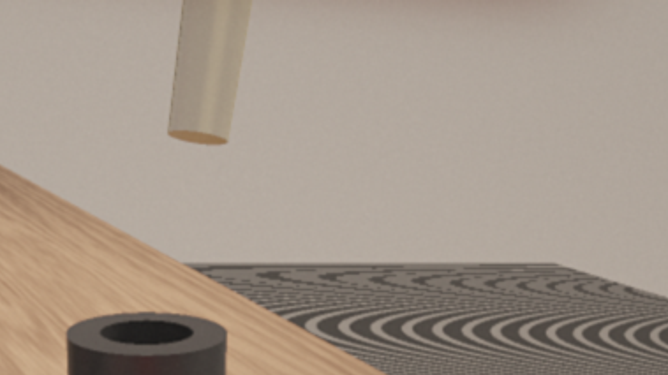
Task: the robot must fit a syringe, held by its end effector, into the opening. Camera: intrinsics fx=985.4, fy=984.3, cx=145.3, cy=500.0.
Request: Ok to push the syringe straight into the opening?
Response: No. Tilt the syringe's back end 7.7° left and 15.3° closer to the camera, pivoting on its tip. Move the syringe 3 mm left. Then push it straight in.
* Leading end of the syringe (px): x=197, y=137
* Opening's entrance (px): x=146, y=331
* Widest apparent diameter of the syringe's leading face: 61 px
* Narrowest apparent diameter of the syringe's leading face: 12 px
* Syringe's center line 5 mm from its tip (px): x=210, y=49
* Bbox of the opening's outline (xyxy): [99, 320, 193, 345]
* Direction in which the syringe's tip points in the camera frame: [-0.14, 0.98, 0.17]
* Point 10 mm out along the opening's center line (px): x=146, y=172
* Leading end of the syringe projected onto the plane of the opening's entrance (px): x=193, y=334
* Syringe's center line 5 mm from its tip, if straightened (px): x=199, y=45
